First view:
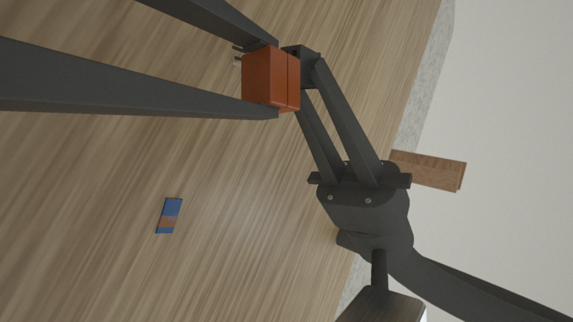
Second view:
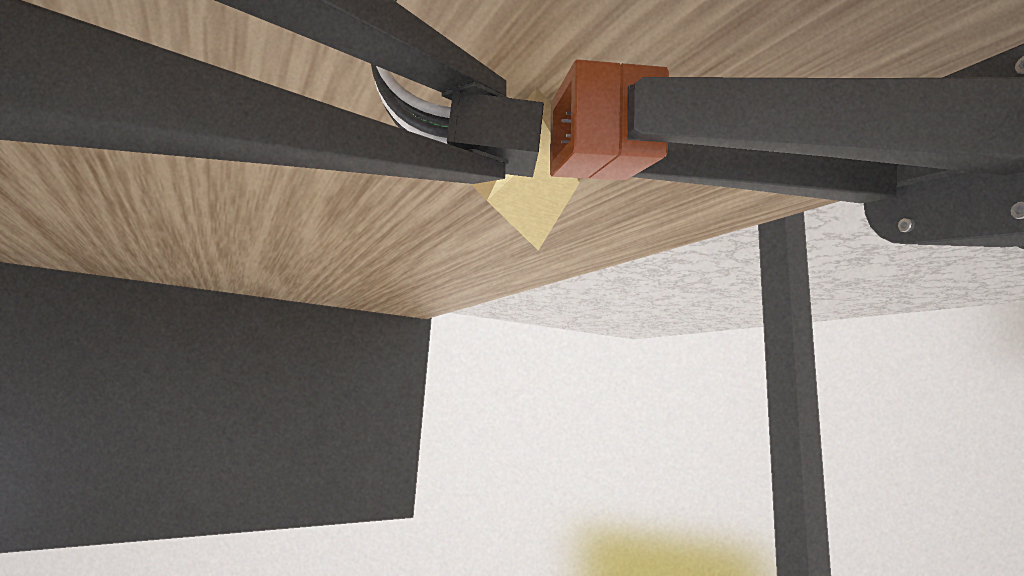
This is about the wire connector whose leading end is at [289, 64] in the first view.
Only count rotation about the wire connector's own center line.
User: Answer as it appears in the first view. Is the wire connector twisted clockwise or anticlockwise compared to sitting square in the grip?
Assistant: clockwise
